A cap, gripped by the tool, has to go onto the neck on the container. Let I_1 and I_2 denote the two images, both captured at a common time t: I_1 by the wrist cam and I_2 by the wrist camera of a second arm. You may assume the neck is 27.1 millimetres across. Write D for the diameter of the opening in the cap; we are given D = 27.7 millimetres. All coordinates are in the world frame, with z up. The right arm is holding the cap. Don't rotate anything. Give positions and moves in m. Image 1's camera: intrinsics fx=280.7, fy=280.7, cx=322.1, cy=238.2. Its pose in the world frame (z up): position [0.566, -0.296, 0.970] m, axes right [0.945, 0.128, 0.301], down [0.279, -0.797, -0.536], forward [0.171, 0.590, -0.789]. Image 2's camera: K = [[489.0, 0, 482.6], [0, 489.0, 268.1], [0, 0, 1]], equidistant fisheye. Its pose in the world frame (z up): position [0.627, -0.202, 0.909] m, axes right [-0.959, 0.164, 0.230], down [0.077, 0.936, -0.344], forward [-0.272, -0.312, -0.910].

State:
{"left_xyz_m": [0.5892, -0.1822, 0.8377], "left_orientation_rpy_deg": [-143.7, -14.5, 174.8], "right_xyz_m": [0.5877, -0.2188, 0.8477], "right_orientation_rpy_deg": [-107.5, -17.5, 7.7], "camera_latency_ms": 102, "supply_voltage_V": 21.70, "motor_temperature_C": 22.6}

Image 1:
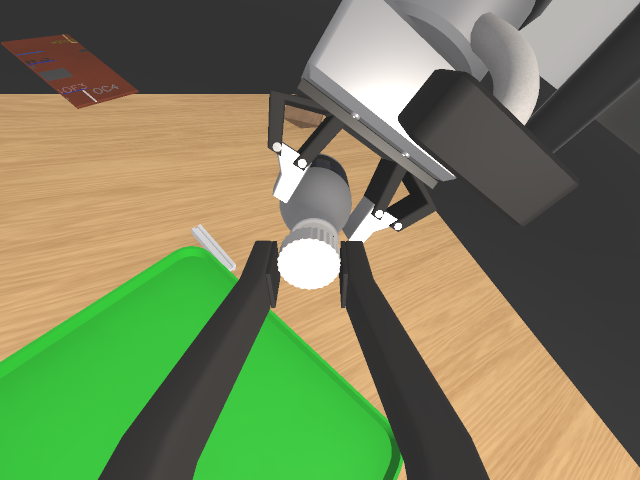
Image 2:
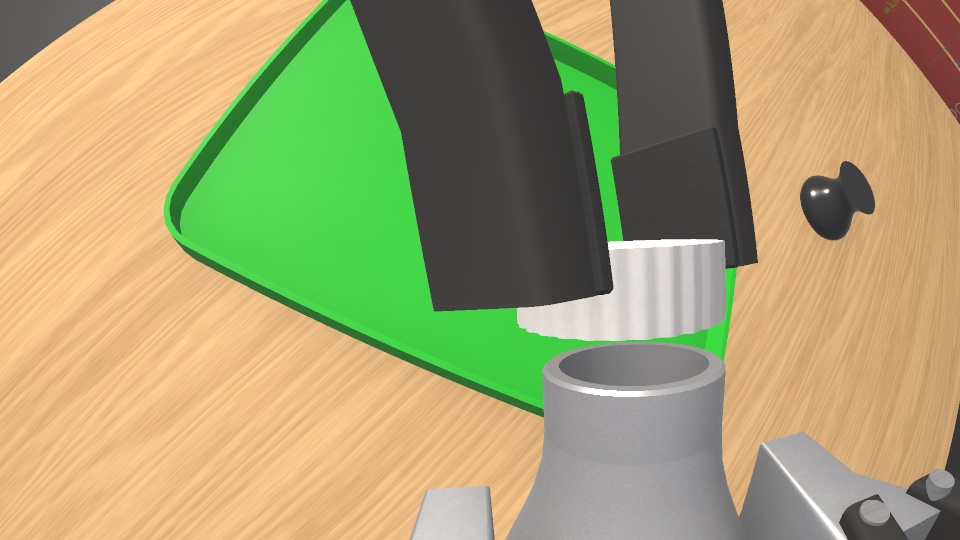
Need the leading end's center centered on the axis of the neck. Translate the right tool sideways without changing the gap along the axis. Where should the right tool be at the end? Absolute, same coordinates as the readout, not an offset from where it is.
[0.5884, -0.2170, 0.8518]

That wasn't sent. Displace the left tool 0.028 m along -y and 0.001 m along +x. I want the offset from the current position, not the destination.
[0.0010, -0.0280, 0.0000]
